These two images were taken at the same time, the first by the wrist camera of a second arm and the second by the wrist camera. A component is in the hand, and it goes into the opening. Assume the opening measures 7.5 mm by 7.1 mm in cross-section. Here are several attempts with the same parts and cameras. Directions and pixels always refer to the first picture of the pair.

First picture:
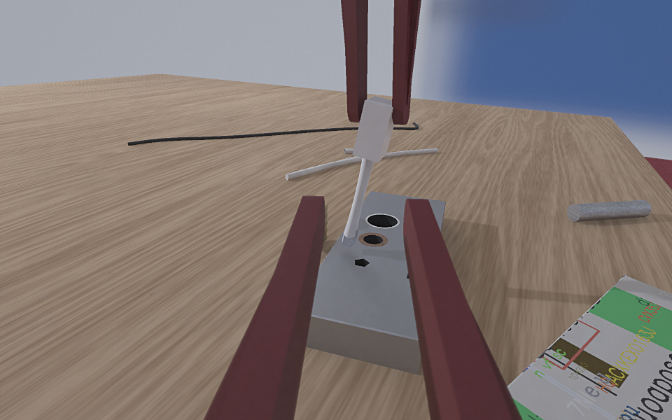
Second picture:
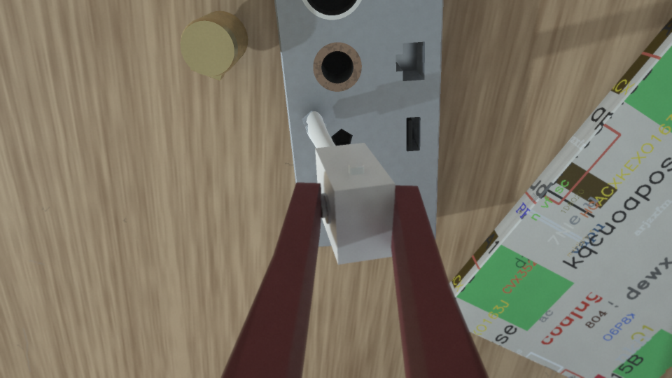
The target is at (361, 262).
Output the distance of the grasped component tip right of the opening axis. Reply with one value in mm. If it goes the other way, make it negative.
-7
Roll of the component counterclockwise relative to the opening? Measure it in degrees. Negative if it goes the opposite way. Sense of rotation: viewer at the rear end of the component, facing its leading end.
-1
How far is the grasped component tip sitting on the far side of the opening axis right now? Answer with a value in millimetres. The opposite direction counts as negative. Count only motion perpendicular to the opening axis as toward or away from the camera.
11
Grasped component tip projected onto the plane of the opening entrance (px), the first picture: (347, 250)

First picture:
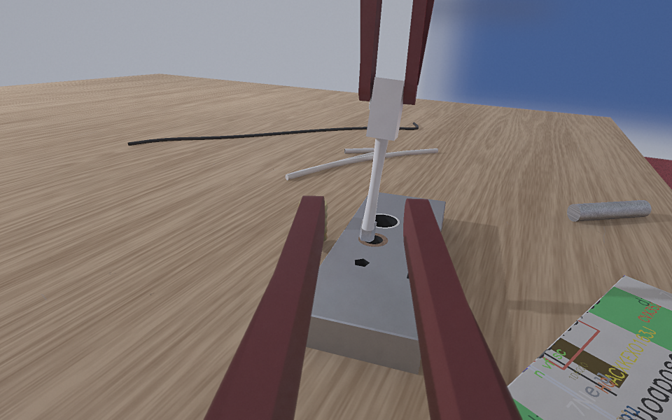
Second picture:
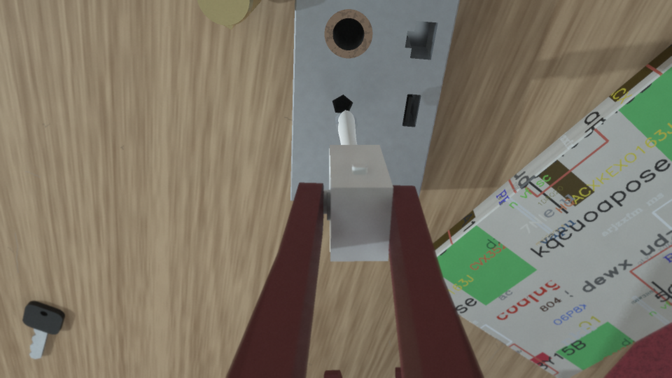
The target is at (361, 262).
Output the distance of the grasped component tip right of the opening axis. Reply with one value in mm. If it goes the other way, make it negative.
1
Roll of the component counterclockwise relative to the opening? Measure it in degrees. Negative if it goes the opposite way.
4
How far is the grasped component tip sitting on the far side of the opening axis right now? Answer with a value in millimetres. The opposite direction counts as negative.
0
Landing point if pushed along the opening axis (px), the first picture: (364, 263)

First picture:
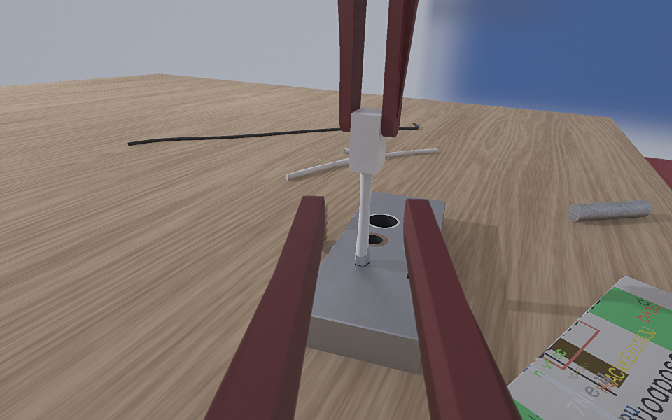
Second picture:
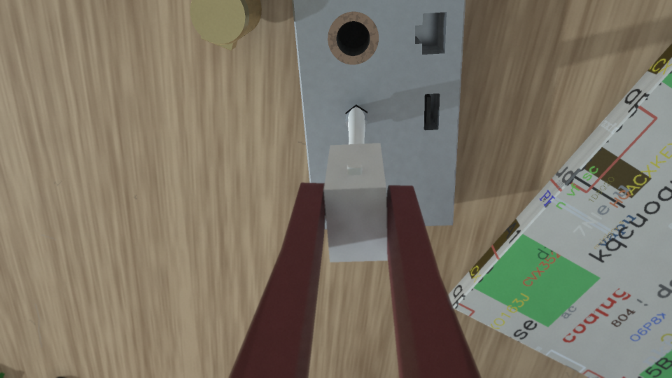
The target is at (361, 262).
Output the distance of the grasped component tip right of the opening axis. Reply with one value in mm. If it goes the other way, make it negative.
0
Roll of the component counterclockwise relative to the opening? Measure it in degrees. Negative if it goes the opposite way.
0
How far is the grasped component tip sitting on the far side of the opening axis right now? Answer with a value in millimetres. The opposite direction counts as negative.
0
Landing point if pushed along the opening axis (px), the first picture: (361, 262)
